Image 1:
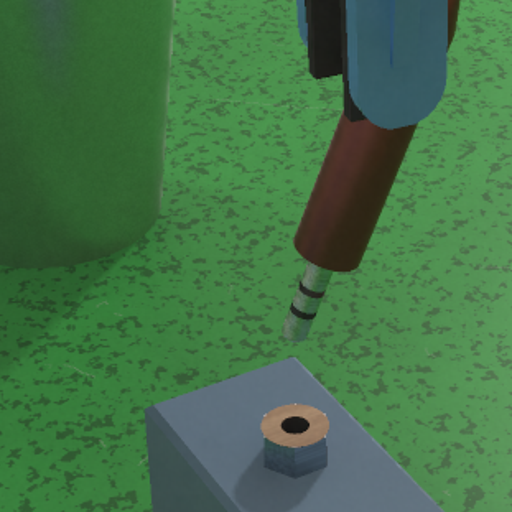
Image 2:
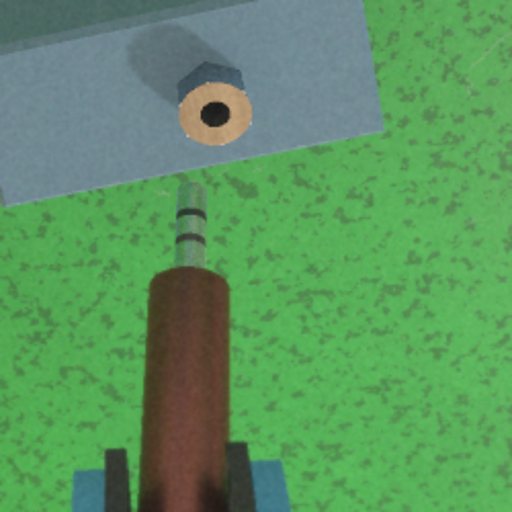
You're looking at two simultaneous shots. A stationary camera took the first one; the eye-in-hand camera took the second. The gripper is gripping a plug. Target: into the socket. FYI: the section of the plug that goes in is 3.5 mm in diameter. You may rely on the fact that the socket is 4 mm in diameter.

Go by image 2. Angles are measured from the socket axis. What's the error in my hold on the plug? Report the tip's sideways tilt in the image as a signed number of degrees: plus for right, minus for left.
7°
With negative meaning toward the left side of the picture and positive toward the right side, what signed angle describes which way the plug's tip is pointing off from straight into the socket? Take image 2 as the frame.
+7°
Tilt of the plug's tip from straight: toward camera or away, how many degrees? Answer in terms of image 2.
Toward, 18°
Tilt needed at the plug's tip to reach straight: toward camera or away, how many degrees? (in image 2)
Away, 18°
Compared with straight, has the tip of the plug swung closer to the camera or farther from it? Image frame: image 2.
closer
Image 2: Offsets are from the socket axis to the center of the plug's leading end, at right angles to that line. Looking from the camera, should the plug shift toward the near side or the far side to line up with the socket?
Far side
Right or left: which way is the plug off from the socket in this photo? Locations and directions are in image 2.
It's off to the left.
